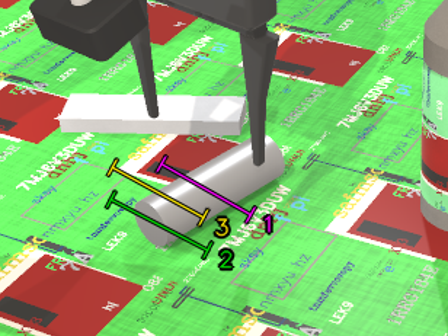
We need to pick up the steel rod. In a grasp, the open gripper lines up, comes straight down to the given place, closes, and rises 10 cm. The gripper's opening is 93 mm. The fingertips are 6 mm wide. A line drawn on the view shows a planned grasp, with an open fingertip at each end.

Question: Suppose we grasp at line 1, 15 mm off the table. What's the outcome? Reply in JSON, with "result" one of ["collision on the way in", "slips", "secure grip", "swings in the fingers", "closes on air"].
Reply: {"result": "secure grip"}
